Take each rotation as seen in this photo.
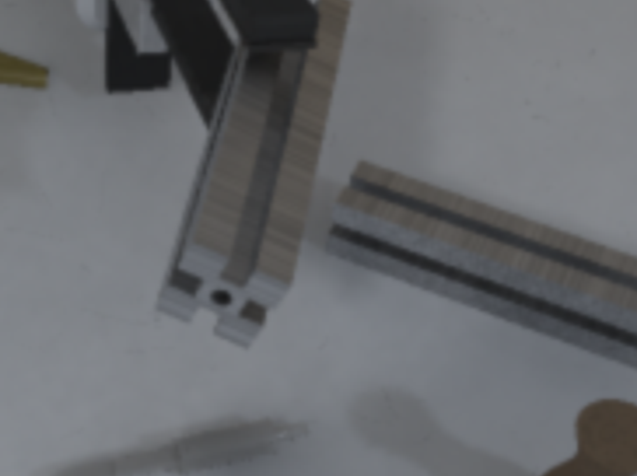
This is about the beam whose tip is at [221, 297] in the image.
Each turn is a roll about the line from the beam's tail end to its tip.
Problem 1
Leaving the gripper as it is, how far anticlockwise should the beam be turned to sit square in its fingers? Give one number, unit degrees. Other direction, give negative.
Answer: 19
